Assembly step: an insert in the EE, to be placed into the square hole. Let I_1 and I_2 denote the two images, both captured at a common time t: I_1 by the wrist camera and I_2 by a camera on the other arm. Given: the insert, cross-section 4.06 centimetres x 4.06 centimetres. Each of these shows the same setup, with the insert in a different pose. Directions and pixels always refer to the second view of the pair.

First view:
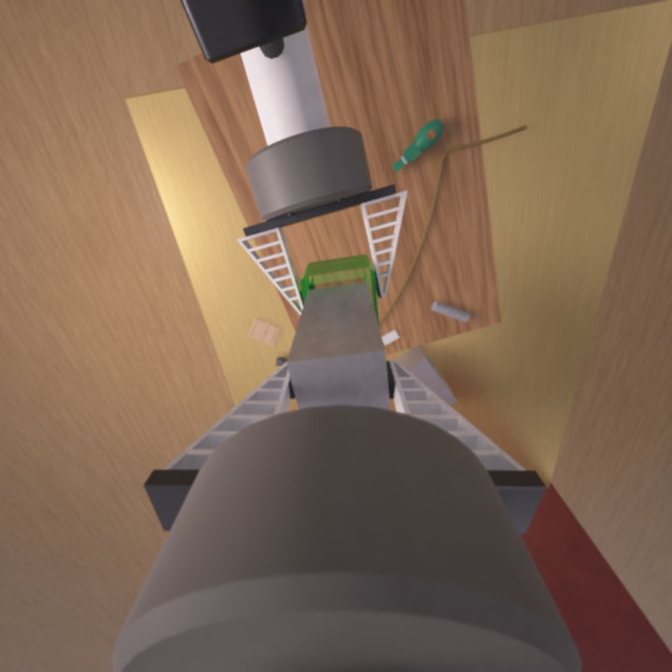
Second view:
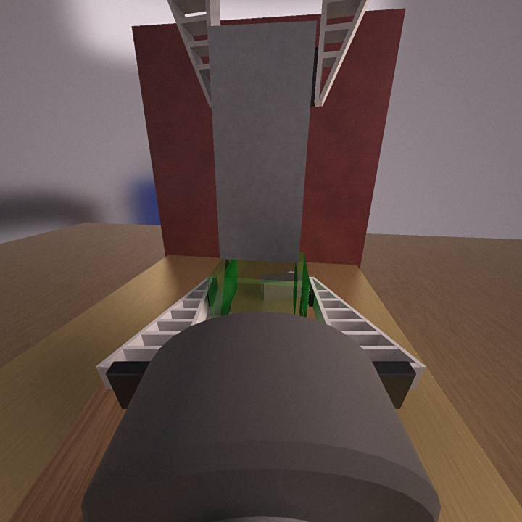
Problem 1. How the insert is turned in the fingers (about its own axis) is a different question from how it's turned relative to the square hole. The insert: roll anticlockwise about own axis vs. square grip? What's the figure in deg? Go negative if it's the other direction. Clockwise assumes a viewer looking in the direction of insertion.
+8
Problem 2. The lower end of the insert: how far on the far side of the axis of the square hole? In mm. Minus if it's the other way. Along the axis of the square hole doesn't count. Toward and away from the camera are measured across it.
-0.1
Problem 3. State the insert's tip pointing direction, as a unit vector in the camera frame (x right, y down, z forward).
[-0.01, 0.93, 0.36]
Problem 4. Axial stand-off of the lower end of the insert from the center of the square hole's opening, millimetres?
10.1 mm

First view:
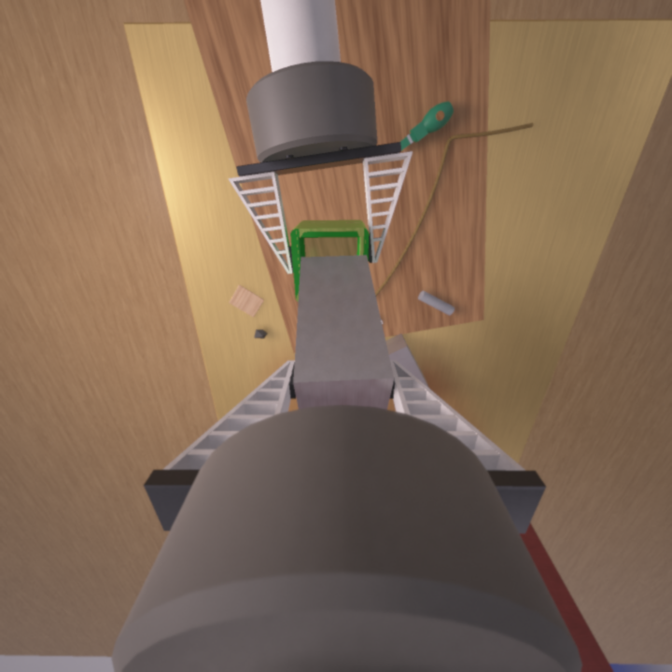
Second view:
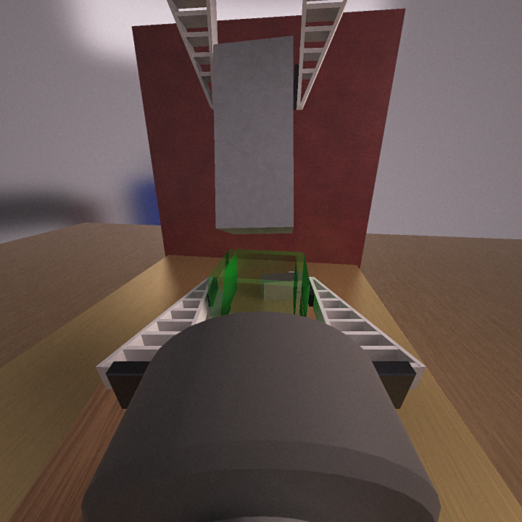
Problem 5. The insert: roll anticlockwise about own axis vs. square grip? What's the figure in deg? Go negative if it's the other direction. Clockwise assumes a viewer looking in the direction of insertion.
-1
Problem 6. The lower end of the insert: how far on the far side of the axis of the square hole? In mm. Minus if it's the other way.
+5.8
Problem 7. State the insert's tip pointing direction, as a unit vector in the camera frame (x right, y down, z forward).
[0.01, 1.00, 0.04]
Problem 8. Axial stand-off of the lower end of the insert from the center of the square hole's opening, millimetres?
19.1 mm
